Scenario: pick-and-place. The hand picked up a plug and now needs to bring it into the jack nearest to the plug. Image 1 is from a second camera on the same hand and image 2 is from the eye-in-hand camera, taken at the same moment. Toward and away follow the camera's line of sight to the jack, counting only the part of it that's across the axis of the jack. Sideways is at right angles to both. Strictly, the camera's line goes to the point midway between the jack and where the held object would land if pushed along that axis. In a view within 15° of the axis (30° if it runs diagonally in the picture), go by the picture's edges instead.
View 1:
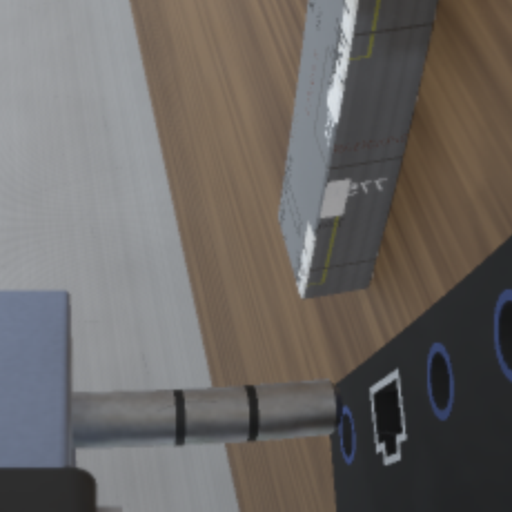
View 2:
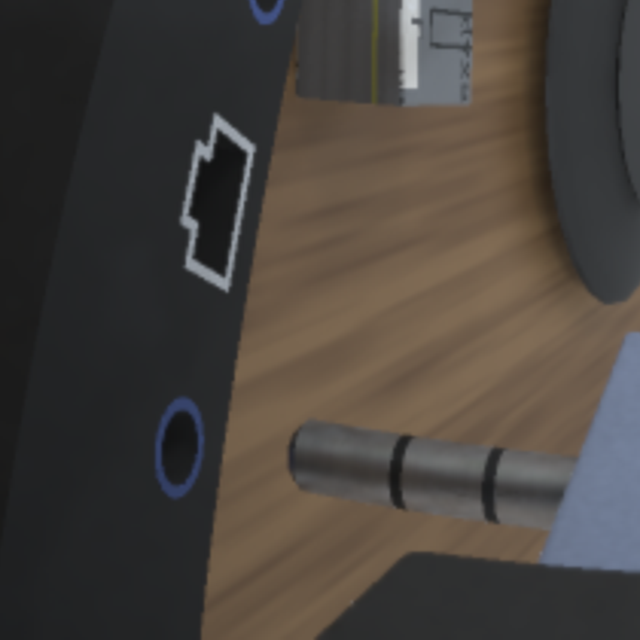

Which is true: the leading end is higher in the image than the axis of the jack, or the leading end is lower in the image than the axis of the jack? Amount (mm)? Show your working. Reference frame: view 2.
Leading end at [298, 453], jack at [179, 447]
Gap along the axis ≈ 11.2 mm
Pushed straight in, it lands at [176, 429]
Its miss has a component of 17.3 px up in the image
Scale that way ≈ 11.26 px/mm
Offset = 17.3 / 11.26 = 1.5 mm
=> 1.5 mm higher
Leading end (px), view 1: [337, 405]
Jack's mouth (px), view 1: [440, 381]
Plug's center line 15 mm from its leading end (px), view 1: [196, 416]
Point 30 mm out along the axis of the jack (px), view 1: [160, 407]
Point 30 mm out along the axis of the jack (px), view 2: [524, 505]
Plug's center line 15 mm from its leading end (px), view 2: [474, 482]
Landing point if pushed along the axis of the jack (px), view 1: [437, 393]
